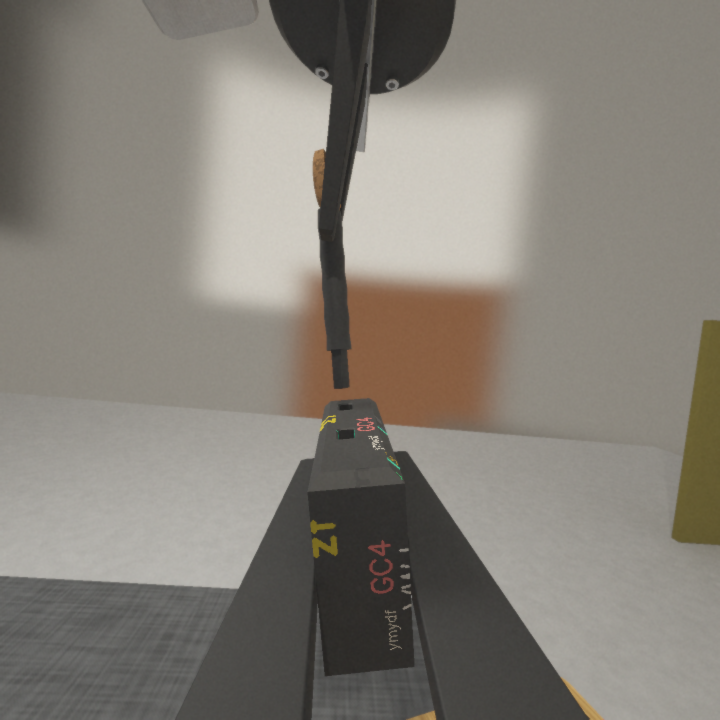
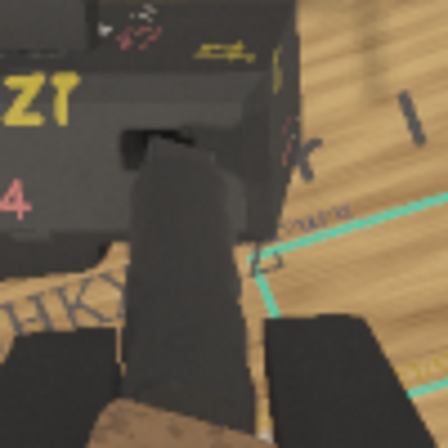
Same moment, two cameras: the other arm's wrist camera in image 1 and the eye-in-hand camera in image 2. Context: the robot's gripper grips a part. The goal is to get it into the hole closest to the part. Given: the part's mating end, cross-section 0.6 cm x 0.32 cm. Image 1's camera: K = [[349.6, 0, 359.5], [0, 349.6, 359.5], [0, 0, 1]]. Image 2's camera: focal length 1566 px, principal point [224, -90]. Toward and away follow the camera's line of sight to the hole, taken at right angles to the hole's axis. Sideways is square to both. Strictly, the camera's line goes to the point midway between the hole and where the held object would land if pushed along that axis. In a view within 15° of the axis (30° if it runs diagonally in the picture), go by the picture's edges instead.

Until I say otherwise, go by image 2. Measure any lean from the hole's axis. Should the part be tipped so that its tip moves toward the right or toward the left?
Its tip should move toward the right.
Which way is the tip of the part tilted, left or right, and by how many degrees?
Left, 8 degrees
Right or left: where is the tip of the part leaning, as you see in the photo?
left
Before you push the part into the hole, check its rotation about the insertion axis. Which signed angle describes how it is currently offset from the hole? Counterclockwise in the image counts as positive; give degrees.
-20°
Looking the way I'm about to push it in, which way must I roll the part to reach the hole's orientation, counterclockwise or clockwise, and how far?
Counterclockwise, 20°.
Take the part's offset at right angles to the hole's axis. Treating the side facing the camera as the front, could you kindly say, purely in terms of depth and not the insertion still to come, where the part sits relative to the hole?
In front of it
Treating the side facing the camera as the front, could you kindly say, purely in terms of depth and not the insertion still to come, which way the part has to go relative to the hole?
Toward the back
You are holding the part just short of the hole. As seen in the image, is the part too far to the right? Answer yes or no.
Yes
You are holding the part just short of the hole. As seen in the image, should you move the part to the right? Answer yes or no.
No
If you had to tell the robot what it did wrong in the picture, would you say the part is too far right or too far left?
I'd say it's too far right.
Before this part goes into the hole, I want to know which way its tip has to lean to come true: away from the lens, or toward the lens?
Toward the lens
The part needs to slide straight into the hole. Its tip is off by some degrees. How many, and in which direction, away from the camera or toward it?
5 degrees, away from the camera.
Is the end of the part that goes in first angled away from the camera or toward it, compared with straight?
away
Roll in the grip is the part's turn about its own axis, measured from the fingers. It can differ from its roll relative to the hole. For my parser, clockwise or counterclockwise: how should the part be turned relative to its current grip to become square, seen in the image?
counterclockwise
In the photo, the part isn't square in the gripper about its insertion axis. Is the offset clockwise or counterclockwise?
Clockwise
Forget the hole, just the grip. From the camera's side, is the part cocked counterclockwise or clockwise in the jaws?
clockwise
